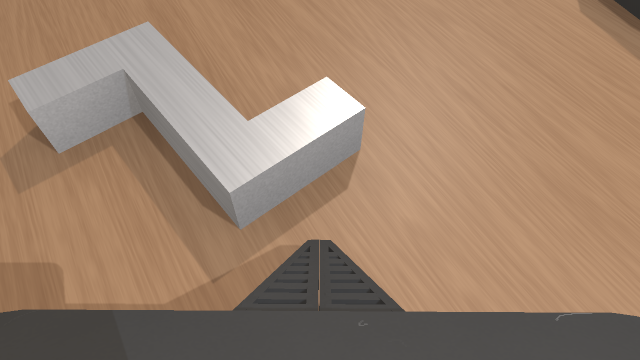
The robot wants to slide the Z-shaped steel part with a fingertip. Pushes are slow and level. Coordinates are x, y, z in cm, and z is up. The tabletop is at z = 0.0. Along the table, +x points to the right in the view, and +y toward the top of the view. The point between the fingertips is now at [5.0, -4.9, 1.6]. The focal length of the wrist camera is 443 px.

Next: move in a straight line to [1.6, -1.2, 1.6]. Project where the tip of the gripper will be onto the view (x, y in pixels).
[239, 169]

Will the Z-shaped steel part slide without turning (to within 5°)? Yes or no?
Yes

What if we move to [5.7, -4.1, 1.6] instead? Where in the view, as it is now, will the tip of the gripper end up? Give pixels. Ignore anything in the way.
[336, 231]

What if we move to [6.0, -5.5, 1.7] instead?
[345, 264]

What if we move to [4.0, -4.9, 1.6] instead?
[292, 251]
